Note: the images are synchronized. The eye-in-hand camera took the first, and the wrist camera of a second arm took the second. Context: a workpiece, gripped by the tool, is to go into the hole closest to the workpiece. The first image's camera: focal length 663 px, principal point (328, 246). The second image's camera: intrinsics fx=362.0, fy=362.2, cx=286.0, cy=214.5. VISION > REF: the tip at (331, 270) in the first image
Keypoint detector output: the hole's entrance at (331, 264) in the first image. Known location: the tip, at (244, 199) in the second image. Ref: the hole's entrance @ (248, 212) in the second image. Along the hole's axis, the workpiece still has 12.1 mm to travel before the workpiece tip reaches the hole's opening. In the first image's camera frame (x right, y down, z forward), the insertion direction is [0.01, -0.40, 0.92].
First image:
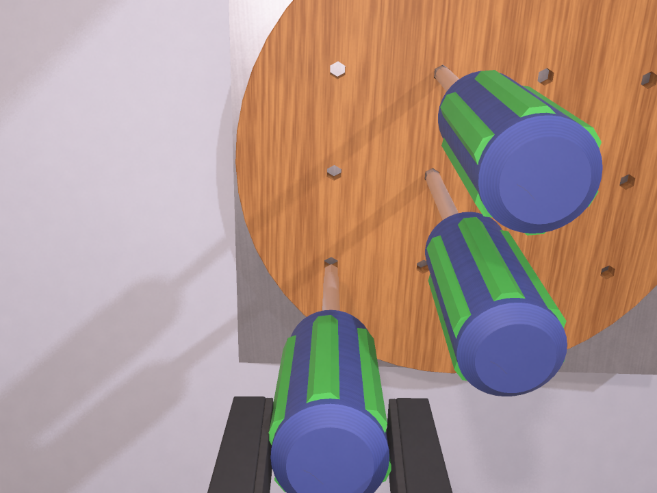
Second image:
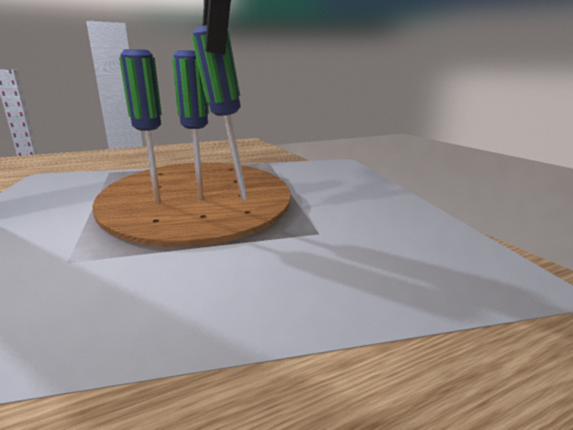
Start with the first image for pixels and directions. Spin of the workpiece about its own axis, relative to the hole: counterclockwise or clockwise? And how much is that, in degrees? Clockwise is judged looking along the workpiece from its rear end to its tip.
counterclockwise, 1°

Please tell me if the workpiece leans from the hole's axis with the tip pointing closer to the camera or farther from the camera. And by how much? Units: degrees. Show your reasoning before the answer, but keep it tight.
If it were straight, the workpiece would be seen about 25° from end-on
It's seen about 16° from end-on
Its rear end leans 25 - 16 = 9° closer to the camera, so its tip points farther from the camera
Answer: farther, 9°

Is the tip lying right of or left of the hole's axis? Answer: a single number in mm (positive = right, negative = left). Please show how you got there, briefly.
Tip at (331, 270), hole at (331, 264)
Gap along the axis ≈ 12.1 mm
Pushed straight in, it lands at (331, 257)
Its miss has a component of 0.3 px right
Scale that way ≈ 2.62 px/mm
Offset = 0.3 / 2.62 = 0.1 mm
Answer: 0.1

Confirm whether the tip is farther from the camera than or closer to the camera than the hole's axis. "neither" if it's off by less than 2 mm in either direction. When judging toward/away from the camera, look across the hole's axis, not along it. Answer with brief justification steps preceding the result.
The first image: tip at (331, 270), hole at (331, 264)
The second image: tip at (244, 199), hole at (248, 212)
Let g be the gap along the axis, d the offset away from the first image's camera, and s the offset to the right in the first image
s ≈ 0.1 mm
In the first image it looks 2.5 mm out along the axis: 0.42 g + 0.91 d = 2.5
In the second image it looks 10.6 mm out along the axis: 0.9 g + 0.08 d + 0.43 s = 10.6
Solving: g = 12.0 mm, d = -2.8 mm
Answer: closer

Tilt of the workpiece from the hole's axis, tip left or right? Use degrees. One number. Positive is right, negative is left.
0
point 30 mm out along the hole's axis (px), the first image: (330, 301)
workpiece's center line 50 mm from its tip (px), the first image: (331, 318)
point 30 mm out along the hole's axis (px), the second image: (247, 178)
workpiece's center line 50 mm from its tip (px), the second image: (232, 139)
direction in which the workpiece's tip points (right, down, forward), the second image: [0.13, 0.87, 0.48]
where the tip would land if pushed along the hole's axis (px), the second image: (244, 212)
